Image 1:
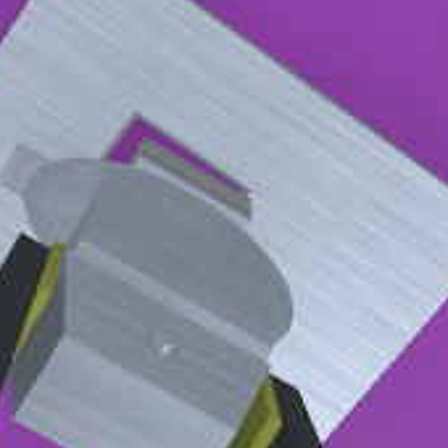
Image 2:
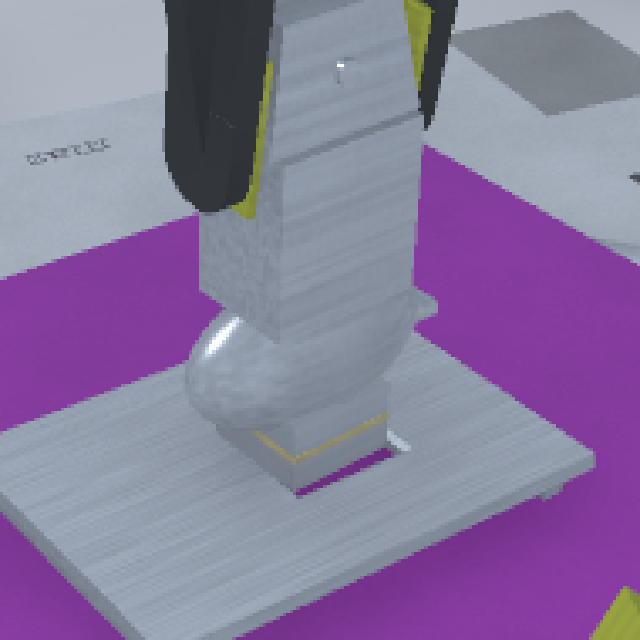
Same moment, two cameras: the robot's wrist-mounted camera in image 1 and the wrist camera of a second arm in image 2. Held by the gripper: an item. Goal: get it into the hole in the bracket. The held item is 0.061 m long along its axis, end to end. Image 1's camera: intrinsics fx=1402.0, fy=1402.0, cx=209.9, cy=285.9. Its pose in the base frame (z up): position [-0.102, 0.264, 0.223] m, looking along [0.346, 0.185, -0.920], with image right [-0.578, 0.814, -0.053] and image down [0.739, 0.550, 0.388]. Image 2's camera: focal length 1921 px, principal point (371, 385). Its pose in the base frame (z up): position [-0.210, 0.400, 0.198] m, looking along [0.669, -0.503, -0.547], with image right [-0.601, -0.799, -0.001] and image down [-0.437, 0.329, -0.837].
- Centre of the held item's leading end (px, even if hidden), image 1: (167, 217)
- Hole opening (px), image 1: (153, 205)
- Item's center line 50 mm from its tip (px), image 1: (135, 373)
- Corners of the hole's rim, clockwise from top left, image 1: (136, 118), (243, 192), (169, 288), (64, 217)
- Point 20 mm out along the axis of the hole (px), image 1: (137, 265)
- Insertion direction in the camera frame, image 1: [0.05, -0.39, 0.92]
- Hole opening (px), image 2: (315, 440)
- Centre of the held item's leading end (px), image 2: (300, 441)
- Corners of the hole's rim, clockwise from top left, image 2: (227, 433), (329, 391), (404, 447), (300, 492)
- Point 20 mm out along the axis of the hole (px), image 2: (312, 305)
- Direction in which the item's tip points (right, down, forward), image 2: [-0.05, 0.81, 0.58]
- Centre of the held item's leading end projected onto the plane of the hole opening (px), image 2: (300, 446)
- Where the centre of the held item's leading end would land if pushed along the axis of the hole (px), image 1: (168, 215)
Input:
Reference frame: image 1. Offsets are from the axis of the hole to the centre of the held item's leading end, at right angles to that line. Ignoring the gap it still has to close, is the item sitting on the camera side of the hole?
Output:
No
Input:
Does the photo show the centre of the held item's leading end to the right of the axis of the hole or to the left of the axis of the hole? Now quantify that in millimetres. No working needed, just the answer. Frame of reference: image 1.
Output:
Right, 2.1 mm
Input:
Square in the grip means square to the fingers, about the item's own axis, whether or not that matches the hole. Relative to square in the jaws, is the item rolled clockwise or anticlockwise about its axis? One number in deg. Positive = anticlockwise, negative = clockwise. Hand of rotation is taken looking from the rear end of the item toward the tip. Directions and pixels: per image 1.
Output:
0
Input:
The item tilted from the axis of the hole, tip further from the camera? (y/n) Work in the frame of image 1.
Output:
Yes
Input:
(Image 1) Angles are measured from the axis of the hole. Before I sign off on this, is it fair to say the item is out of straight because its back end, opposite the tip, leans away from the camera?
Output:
No
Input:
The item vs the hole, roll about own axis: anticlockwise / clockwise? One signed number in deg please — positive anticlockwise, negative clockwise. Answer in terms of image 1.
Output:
5
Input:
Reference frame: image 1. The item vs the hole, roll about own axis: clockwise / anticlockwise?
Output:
Anticlockwise
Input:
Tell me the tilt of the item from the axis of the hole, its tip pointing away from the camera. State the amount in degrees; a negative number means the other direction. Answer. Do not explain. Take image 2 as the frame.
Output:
2
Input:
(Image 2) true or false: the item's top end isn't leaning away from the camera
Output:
true
